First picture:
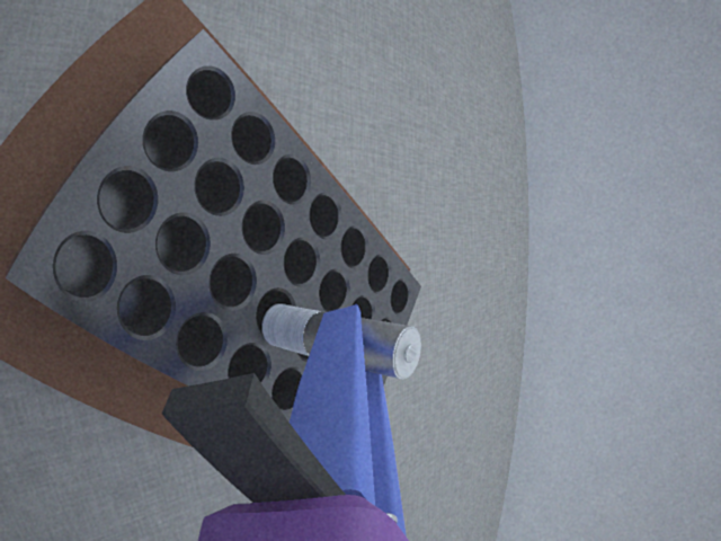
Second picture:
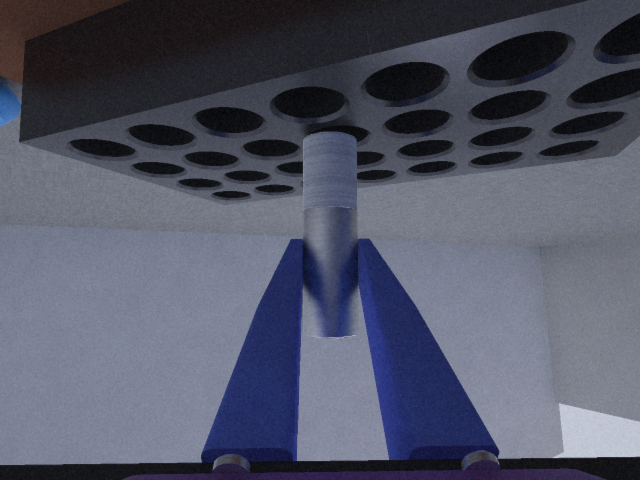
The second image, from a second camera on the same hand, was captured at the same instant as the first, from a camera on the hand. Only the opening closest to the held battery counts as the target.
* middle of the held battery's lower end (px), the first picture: (278, 325)
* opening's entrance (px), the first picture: (276, 313)
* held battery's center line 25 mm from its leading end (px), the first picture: (320, 334)
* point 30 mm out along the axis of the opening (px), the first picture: (325, 323)
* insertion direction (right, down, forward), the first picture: [-0.77, -0.05, 0.63]
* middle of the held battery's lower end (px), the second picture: (329, 140)
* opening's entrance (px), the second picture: (339, 138)
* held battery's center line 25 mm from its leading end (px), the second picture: (330, 212)
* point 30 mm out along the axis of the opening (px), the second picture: (342, 223)
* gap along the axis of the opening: 2 mm
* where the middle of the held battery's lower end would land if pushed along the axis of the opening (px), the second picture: (329, 135)
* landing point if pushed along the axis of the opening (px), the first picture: (275, 324)
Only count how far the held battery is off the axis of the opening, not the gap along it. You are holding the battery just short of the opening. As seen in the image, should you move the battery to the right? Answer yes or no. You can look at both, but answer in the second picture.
Yes
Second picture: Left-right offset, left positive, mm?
3 mm
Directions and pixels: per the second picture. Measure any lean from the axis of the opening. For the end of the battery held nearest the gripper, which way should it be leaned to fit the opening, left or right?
right
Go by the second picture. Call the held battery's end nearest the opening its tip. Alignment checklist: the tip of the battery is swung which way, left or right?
right
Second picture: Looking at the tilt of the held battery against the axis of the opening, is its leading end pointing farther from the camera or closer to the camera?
closer
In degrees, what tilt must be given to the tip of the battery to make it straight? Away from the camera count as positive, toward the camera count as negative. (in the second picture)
+2°
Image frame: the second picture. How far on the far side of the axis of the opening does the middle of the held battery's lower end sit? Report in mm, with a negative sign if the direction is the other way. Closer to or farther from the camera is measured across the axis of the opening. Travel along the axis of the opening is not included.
-3
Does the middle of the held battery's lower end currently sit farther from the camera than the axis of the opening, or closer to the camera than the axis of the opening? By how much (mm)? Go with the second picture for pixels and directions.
3 mm closer
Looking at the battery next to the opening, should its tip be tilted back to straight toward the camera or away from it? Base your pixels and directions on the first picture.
Its tip should be tilted back away from the camera.
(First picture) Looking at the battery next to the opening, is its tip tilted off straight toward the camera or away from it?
Its tip is tilted off toward the camera.
